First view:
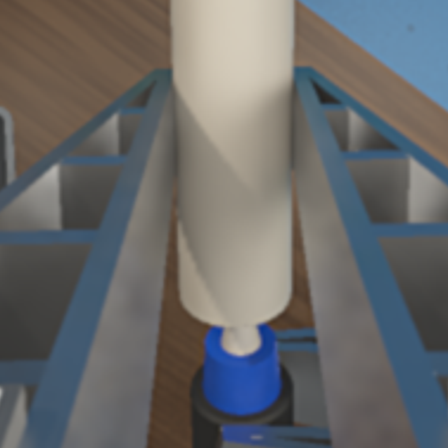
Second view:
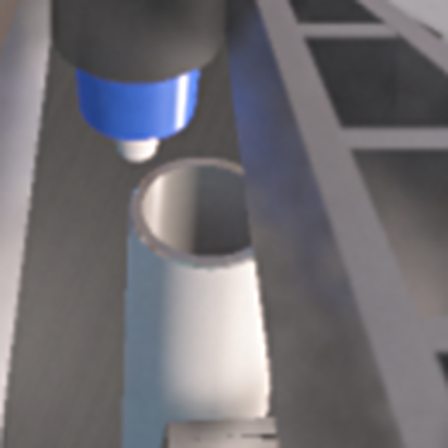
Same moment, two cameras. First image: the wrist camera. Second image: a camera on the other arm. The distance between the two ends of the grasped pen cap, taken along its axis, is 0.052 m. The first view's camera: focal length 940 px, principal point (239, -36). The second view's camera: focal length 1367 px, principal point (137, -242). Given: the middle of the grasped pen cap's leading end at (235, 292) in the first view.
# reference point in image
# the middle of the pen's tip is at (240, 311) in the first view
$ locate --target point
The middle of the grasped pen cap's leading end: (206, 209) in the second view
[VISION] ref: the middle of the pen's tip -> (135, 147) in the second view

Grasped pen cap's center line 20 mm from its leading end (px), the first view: (234, 177)
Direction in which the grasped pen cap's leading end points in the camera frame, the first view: [0.01, 0.96, 0.29]
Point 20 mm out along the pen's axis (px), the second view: (134, 285)
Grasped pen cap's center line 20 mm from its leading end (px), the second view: (198, 340)
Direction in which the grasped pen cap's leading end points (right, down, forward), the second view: [0.03, -0.91, -0.42]
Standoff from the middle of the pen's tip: 0.0100 m
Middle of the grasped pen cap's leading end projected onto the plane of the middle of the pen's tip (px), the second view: (209, 138)
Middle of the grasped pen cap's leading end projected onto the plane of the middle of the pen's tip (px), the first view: (236, 345)
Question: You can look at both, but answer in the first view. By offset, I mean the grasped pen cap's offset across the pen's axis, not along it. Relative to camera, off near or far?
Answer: Near
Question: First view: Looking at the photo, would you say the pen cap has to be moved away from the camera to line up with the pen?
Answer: Yes
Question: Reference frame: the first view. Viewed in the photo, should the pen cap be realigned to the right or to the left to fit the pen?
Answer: Right
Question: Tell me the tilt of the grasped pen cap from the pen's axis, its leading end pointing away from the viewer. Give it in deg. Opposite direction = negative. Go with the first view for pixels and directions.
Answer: -1
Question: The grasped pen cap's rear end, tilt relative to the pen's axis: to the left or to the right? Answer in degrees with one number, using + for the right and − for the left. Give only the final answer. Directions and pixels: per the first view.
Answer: +1
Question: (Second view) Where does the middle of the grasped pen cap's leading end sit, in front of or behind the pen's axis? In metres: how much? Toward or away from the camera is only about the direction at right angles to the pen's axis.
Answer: 0.0018 m behind
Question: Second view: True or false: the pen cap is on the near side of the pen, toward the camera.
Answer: False
